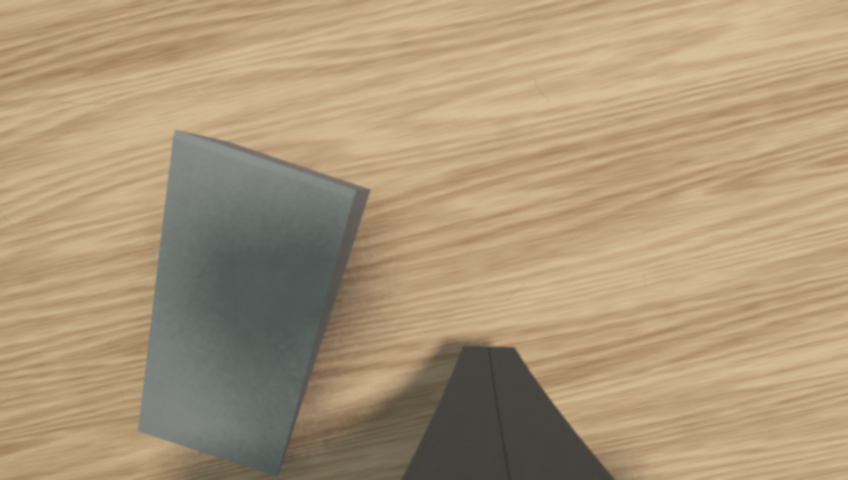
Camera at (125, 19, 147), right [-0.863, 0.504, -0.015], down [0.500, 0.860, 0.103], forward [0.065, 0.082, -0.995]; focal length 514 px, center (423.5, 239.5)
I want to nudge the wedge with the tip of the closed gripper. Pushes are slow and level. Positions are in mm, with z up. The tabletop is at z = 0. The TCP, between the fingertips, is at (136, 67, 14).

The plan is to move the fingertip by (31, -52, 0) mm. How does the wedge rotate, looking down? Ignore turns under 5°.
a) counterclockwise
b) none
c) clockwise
a

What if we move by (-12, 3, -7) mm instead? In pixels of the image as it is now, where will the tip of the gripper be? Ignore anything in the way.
(527, 339)

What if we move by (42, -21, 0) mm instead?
(311, 370)
